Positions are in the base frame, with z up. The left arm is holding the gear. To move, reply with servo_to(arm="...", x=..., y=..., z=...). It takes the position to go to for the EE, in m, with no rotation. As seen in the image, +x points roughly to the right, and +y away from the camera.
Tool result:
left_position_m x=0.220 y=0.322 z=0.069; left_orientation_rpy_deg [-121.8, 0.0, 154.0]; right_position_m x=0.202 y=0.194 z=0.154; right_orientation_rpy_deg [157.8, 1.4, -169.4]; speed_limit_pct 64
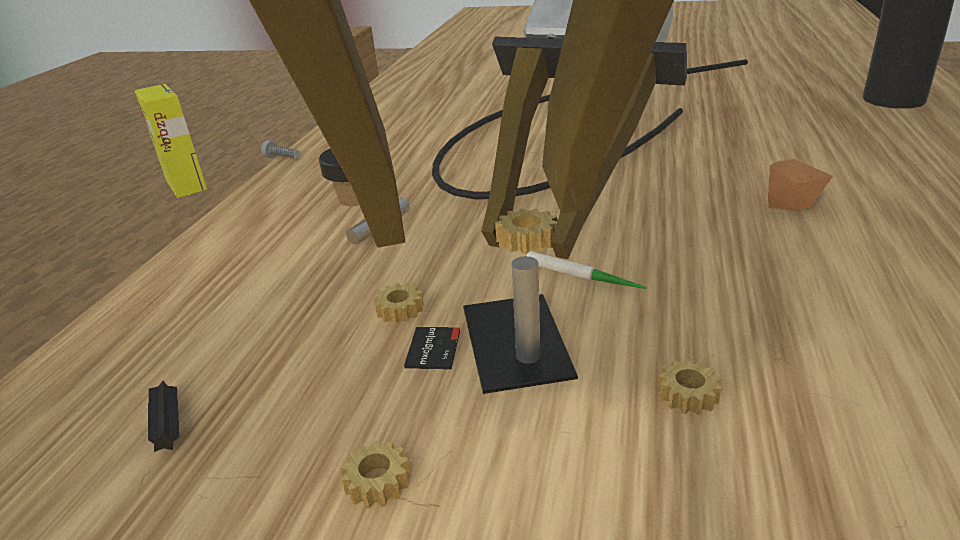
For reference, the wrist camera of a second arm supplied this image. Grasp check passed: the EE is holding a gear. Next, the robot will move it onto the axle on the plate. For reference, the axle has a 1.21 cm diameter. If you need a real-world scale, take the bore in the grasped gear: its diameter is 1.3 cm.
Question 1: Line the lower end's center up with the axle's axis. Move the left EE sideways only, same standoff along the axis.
servo_to(arm="left", x=0.219, y=0.323, z=0.069)

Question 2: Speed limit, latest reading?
64%

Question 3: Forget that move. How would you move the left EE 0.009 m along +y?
servo_to(arm="left", x=0.220, y=0.331, z=0.069)
